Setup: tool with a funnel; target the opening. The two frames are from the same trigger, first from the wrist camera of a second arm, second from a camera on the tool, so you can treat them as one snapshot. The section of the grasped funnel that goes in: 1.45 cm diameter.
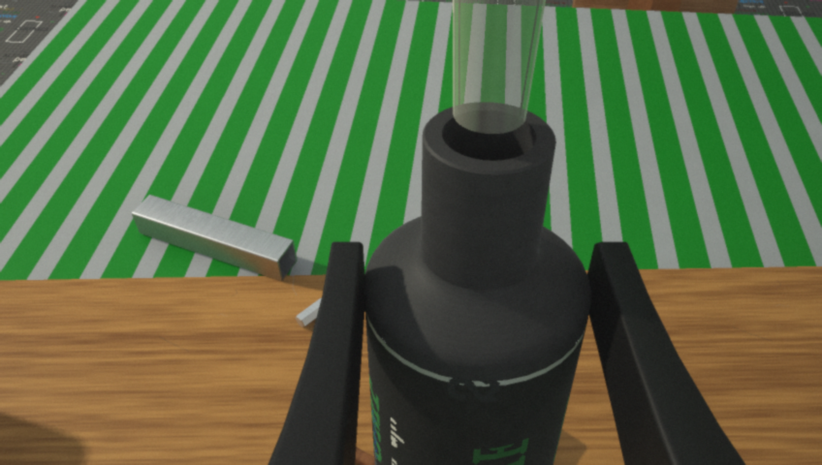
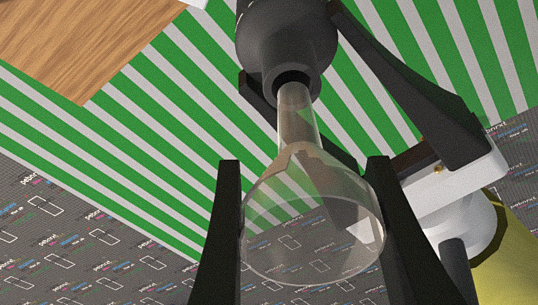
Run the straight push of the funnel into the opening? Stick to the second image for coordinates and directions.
Yes. It's lined up and straight, so push it straight in.
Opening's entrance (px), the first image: (488, 134)
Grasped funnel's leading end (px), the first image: (489, 114)
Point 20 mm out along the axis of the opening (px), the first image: (498, 17)
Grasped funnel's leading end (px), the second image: (293, 95)
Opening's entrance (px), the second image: (292, 88)
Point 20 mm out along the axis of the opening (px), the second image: (296, 121)
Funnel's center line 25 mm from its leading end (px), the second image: (298, 138)
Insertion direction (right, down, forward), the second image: [-0.03, -0.66, 0.75]
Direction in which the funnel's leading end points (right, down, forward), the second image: [-0.03, -0.66, 0.75]
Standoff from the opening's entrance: 3.9 mm
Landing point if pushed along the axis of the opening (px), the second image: (292, 89)
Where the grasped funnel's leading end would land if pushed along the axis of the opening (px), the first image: (487, 135)
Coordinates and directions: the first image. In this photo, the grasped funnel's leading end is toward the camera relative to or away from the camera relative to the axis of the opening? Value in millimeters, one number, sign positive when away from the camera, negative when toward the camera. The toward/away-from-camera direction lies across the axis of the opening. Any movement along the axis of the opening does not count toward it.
-0.4
